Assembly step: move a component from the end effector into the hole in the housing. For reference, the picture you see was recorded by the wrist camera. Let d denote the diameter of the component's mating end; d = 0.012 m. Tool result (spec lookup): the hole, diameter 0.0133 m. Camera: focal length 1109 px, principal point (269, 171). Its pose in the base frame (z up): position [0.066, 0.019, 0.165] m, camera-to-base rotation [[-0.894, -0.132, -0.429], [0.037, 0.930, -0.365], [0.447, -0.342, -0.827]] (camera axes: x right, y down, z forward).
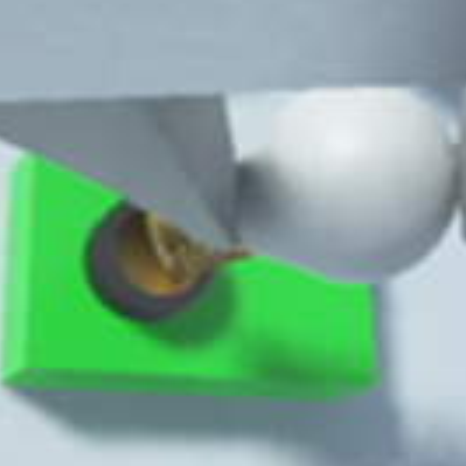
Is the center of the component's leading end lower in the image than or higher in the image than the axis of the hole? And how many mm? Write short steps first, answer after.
Leading end at (175, 229), hole at (158, 249)
Gap along the axis ≈ 16.4 mm
Pushed straight in, it lands at (131, 264)
Its miss has a component of 18.5 px toward the bottom of the picture
Scale that way ≈ 6.69 px/mm
Offset = 18.5 / 6.69 = 2.8 mm
Final answer: Lower, 2.8 mm
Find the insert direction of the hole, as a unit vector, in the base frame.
[0.00, 0.00, -1.00]
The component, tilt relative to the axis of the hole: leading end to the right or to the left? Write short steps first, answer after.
Leading end at (175, 229)
30 mm back along its center line: (383, 174)
If it were straight, that would be at (280, 145)
The difference has a component of 124.9 px to the right
At about 7.95 px/mm, that's 124.9 / 7.95 = 15.7 mm
Its tail end leans asin(15.7 / 30) = 32° that way, so its leading end points to the left
Final answer: Left
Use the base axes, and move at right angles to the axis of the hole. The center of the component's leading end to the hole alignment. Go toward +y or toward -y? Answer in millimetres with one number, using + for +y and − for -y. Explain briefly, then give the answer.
Move to the right ≈ 4.0 mm, along [-1.00, 0.04, 0.00]
Move toward the bottom of the picture ≈ -2.8 mm, along [0.04, 1.00, 0.00]
y: 4.0 × 0.04 + -2.8 × 1.0 = -2.6 mm
Final answer: -2.6
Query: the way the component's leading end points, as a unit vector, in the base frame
[0.53, 0.02, -0.85]
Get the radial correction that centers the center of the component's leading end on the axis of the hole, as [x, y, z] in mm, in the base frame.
[-4.1, -2.6, 0.0]
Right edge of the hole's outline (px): (201, 256)
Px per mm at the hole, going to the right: 6.6
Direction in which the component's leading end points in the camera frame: [-0.85, 0.24, 0.47]
